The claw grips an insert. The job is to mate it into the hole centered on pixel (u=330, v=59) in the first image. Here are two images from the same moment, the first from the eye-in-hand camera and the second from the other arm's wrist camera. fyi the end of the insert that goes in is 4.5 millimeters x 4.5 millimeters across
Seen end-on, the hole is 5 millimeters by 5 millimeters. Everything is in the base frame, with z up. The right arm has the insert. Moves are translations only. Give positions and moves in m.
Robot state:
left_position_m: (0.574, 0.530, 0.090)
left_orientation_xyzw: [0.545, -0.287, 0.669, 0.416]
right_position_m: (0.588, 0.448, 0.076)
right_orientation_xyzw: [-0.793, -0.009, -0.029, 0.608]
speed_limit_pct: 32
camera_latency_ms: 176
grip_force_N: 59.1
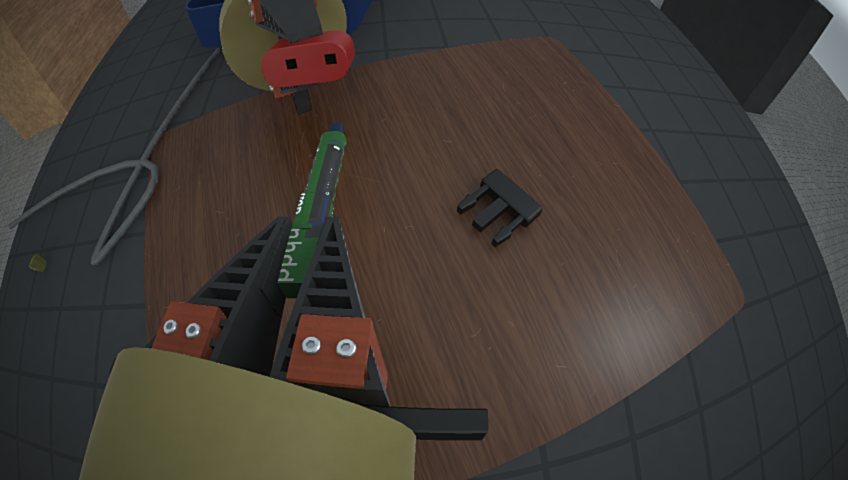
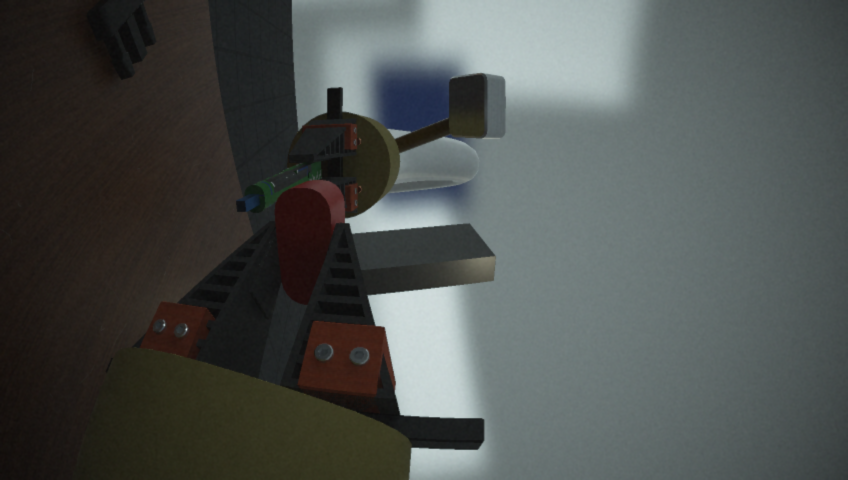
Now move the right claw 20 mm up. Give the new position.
(0.588, 0.448, 0.096)
